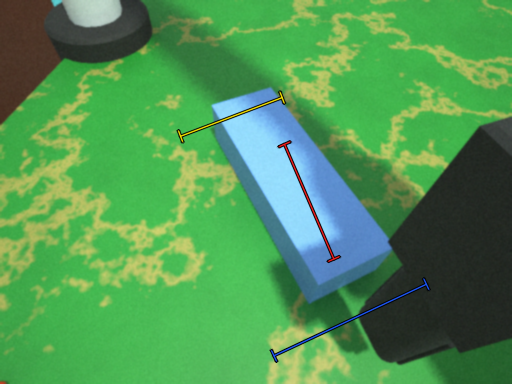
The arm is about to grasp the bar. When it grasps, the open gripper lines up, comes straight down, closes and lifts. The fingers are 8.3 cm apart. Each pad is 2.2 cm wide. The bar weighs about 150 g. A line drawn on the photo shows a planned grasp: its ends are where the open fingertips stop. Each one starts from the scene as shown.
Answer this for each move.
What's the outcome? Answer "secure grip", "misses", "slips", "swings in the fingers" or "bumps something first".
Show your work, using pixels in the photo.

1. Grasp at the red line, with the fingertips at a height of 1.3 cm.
Open fingertips: [284, 144] and [333, 259]
Way in: a finger hits the bar at [318, 253].
Answer: bumps something first

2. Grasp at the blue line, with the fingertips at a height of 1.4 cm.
Open fingertips: [273, 355] and [426, 284]
Way in: clear.
Between the pads: nothing. They close 0.6 cm to the side of it.
Answer: misses
